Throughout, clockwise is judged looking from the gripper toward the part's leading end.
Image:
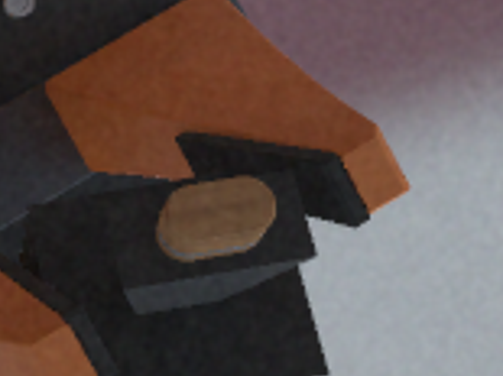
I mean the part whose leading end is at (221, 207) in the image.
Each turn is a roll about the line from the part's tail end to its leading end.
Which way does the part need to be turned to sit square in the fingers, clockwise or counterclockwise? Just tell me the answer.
Clockwise
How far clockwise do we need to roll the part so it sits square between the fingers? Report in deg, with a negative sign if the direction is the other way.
21
